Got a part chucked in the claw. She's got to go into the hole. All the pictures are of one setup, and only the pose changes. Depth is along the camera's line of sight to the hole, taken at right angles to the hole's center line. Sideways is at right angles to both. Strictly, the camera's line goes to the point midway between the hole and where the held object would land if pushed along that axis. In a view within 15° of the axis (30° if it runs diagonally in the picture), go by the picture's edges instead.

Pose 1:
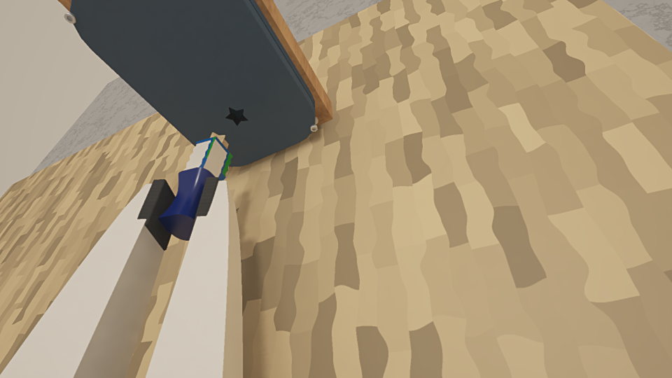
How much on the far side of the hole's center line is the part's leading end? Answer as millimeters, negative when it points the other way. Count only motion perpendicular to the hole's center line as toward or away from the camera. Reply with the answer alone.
4.0
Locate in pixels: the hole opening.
[236, 116]
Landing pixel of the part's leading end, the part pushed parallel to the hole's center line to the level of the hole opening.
[225, 118]

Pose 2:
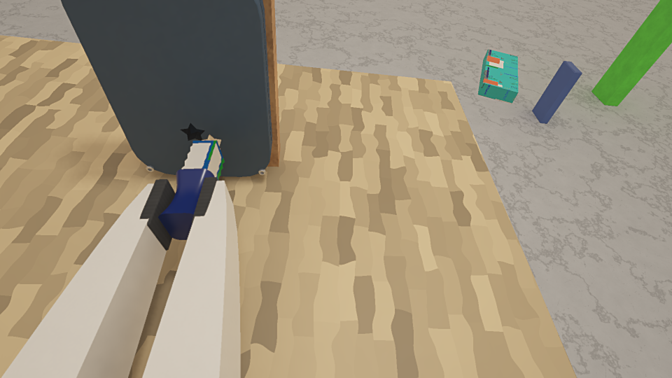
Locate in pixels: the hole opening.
[193, 133]
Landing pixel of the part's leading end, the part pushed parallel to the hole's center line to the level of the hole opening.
[214, 135]

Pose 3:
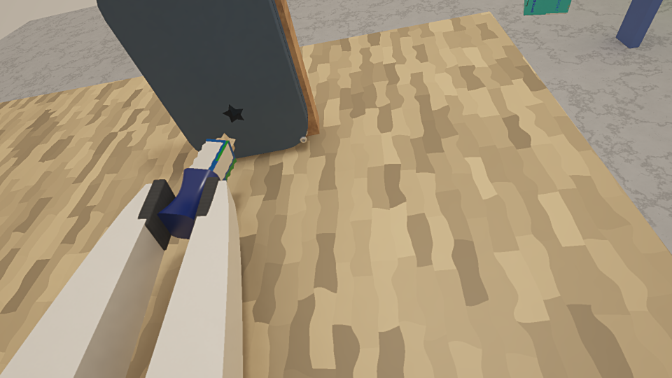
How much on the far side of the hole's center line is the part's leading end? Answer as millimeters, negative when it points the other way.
-1.5
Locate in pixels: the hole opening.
[234, 114]
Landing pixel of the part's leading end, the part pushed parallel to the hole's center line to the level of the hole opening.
[234, 112]

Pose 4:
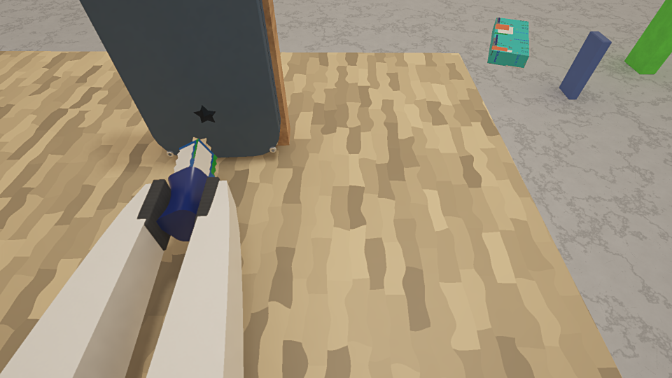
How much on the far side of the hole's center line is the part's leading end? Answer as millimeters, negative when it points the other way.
0.8
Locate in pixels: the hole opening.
[205, 115]
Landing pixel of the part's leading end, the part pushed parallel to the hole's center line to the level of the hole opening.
[209, 117]

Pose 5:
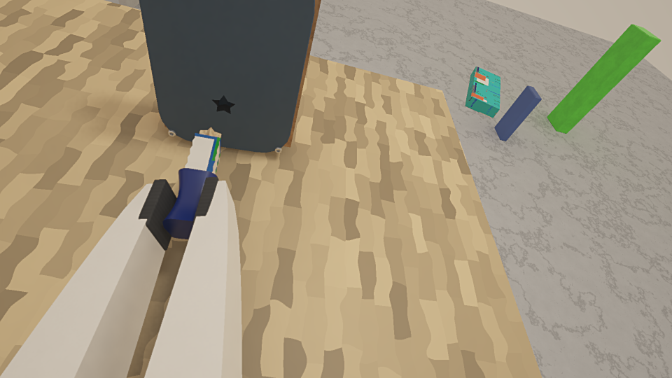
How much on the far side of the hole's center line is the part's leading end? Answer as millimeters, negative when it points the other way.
-0.1
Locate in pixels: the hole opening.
[223, 105]
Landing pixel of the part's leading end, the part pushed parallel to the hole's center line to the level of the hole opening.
[220, 103]

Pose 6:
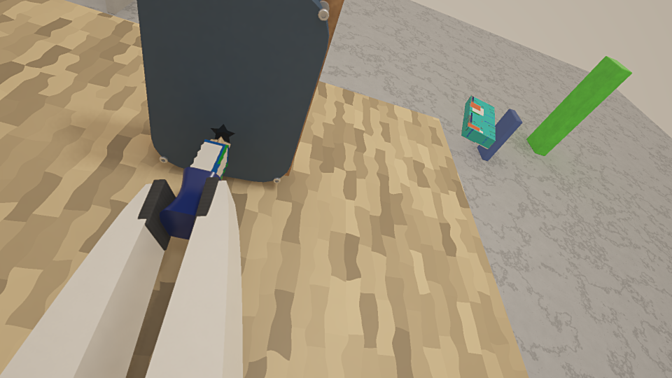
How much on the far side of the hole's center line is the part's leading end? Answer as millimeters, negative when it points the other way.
2.6
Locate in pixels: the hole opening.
[222, 133]
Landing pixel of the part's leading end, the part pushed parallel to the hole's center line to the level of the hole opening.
[222, 137]

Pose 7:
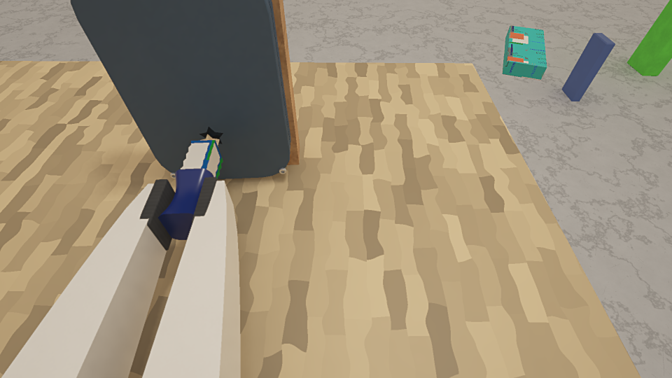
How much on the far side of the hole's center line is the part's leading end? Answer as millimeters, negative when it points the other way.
0.0
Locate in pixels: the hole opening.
[212, 136]
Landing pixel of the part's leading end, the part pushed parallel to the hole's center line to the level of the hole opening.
[212, 136]

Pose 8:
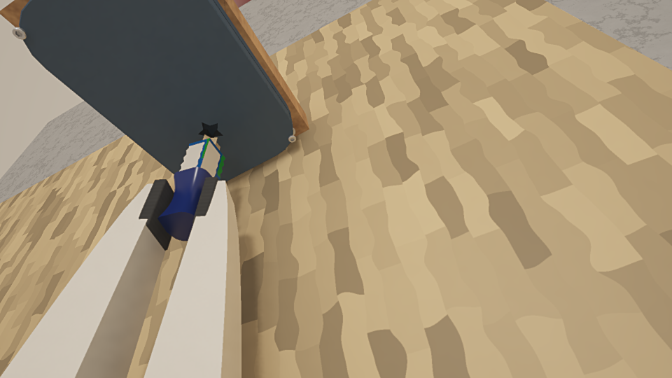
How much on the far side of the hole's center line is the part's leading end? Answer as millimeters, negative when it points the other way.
2.6
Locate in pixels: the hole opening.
[210, 131]
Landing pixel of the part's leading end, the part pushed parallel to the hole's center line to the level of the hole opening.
[211, 136]
